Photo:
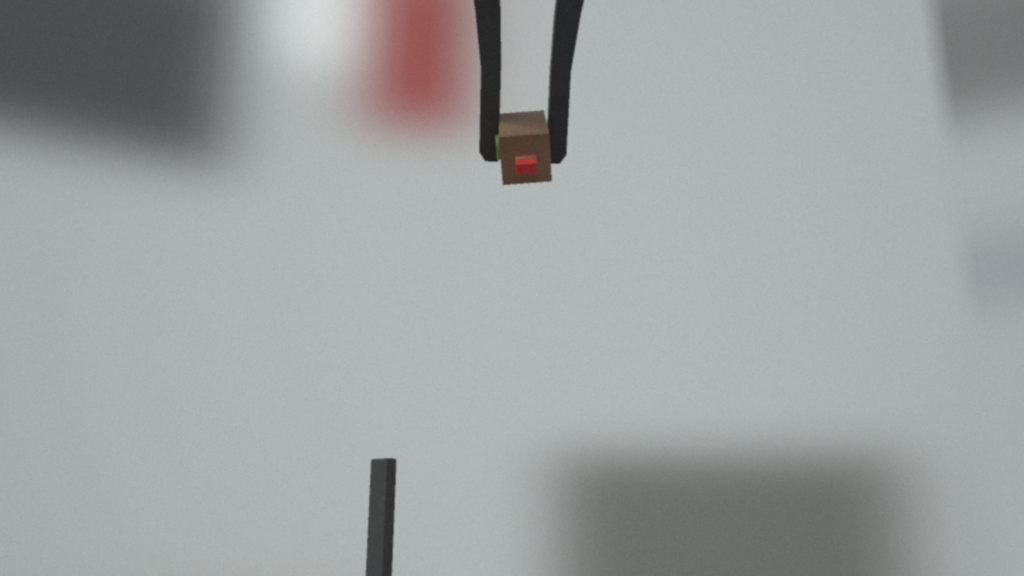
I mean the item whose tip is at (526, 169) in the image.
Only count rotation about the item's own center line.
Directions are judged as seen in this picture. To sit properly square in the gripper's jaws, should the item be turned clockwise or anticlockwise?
clockwise

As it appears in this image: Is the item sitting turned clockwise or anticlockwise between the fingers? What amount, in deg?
6° anticlockwise

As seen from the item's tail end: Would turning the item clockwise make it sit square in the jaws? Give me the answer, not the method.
no
